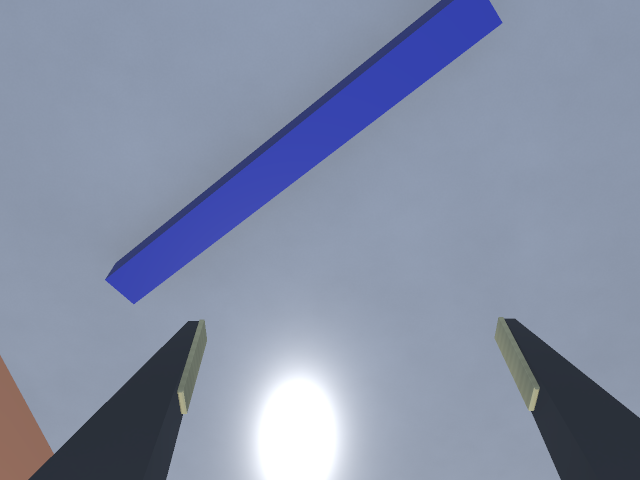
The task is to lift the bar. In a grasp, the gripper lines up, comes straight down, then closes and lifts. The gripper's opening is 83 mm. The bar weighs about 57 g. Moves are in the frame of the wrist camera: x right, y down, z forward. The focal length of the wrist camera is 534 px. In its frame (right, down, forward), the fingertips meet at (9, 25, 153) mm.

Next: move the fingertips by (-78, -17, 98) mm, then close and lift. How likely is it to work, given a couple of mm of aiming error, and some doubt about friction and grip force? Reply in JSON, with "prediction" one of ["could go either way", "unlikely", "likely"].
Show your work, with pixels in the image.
Open fingertips: (84, 258) and (261, 257)
Their height above the table: 19 mm
Way in: clear.
Between the pads: nothing. They close 3 mm short of it.
Answer: {"prediction": "unlikely"}
